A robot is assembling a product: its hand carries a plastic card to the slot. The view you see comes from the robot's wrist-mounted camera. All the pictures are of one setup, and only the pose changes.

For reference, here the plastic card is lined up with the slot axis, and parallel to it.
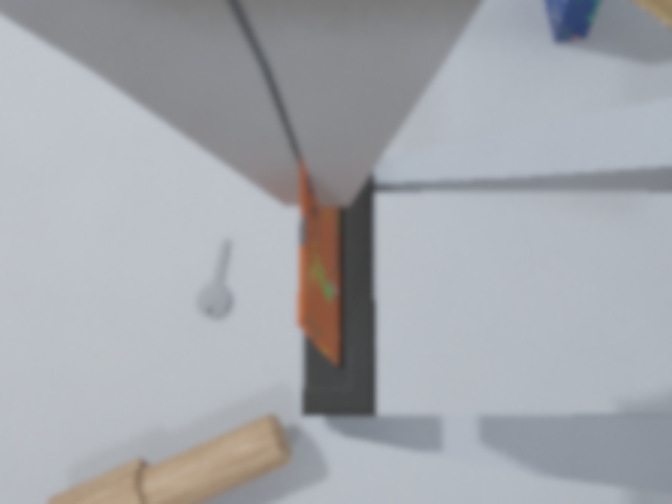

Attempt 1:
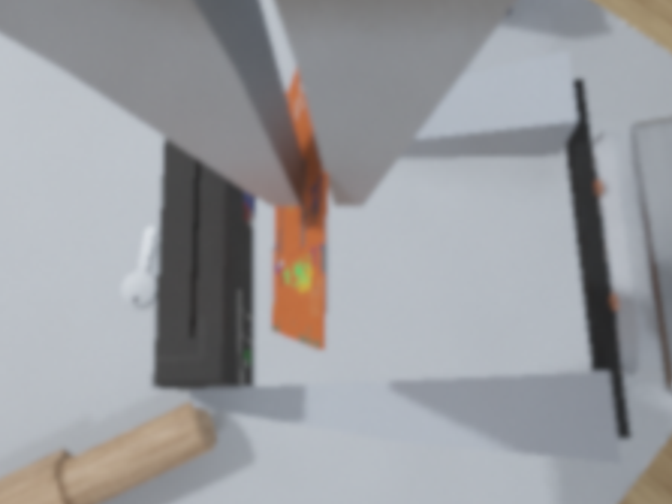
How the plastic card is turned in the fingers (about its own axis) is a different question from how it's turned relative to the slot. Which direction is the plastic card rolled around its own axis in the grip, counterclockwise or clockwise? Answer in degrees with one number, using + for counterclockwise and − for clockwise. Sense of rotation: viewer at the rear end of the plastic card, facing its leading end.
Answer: -1
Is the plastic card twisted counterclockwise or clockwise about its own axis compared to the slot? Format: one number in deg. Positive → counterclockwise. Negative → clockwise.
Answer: -2
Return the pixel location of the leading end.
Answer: (275, 224)
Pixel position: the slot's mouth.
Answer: (195, 238)
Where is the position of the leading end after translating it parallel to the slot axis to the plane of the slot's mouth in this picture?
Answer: (282, 236)

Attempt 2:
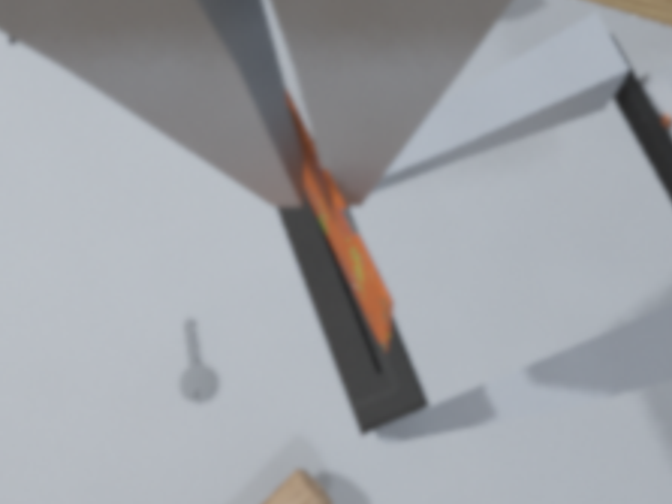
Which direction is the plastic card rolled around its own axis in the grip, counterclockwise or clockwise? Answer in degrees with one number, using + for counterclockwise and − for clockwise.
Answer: 26
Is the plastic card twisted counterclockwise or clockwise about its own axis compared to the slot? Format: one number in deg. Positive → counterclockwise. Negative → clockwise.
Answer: 4
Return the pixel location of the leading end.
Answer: (339, 255)
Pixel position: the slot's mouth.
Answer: (344, 281)
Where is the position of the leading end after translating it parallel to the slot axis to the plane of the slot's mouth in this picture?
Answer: (341, 273)

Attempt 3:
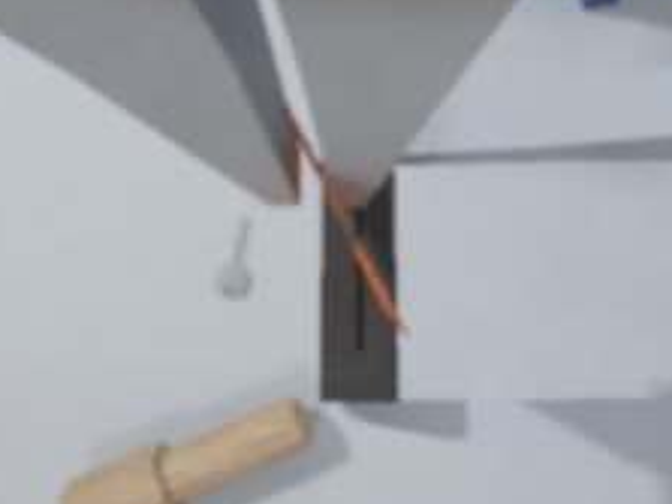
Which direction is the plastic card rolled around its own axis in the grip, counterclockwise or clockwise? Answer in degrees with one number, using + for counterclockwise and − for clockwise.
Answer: 27
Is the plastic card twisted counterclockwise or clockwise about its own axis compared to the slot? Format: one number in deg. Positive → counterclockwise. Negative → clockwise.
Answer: 27
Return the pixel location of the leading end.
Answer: (359, 242)
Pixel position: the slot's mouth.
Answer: (359, 245)
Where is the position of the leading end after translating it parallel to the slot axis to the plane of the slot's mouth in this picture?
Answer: (360, 246)

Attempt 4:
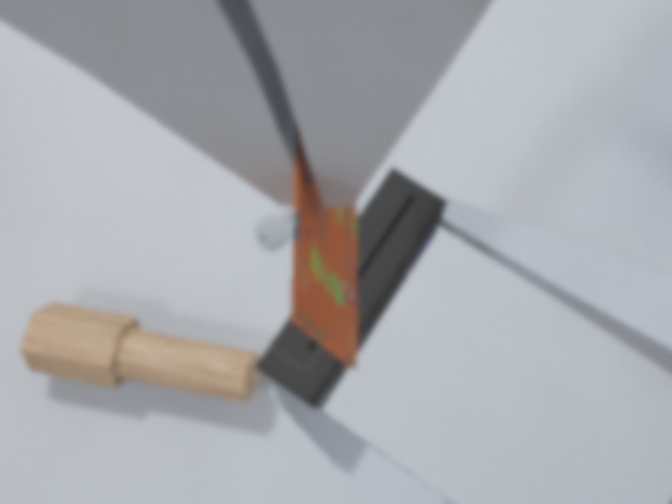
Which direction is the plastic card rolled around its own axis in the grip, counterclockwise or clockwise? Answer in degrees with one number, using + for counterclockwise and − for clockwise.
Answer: 0
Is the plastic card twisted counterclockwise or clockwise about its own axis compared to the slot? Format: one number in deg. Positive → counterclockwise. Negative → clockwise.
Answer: 34
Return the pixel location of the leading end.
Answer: (355, 261)
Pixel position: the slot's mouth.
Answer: (362, 270)
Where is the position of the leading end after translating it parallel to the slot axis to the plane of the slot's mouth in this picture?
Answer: (357, 279)

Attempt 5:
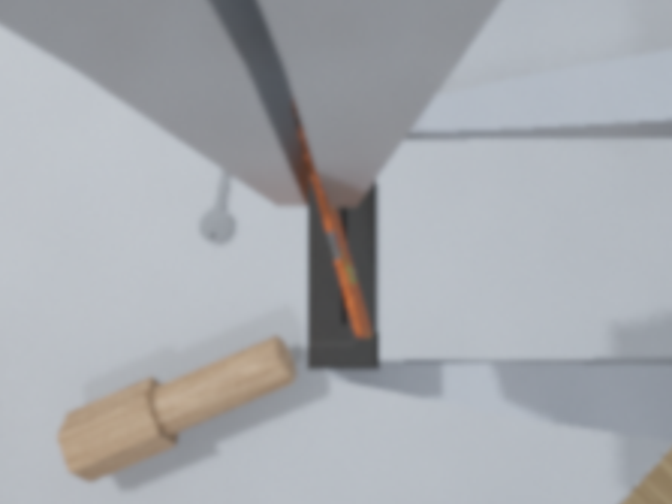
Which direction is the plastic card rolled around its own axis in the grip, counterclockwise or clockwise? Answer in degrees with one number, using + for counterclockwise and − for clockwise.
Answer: 16
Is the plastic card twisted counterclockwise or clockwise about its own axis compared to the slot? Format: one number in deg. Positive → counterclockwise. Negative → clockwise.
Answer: 16
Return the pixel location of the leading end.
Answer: (341, 234)
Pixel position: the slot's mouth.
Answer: (344, 227)
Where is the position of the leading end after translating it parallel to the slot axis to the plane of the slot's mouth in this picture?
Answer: (345, 240)

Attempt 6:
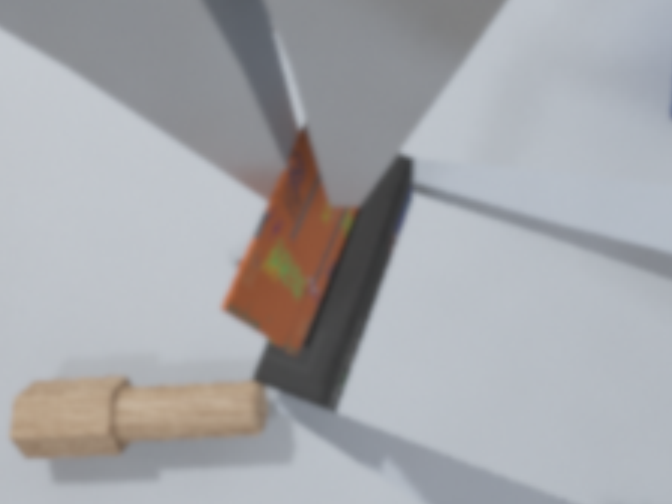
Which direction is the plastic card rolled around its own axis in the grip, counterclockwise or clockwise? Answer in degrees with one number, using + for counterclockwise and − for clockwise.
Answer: -22
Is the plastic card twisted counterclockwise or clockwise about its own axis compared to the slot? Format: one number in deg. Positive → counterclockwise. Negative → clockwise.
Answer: -2
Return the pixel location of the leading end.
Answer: (336, 255)
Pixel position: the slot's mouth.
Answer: (342, 250)
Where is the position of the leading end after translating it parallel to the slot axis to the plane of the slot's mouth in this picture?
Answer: (338, 262)

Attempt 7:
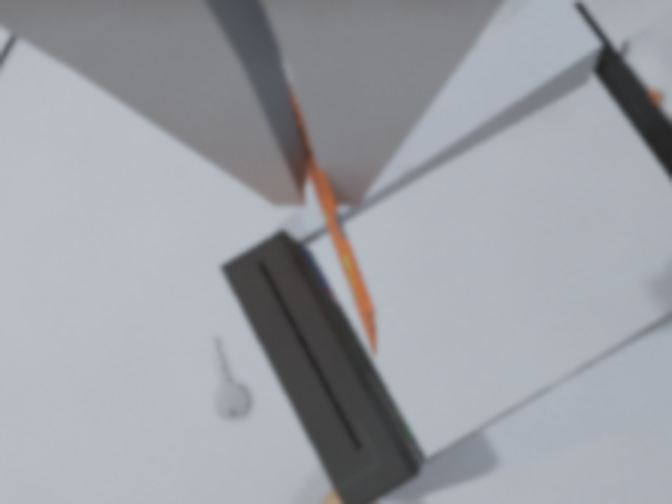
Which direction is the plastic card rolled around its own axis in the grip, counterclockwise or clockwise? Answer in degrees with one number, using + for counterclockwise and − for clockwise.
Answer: 20
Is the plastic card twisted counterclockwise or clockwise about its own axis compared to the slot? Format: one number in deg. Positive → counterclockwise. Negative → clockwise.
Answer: -9
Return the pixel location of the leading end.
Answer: (338, 255)
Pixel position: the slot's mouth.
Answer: (307, 351)
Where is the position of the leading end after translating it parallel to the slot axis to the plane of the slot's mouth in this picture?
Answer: (341, 257)
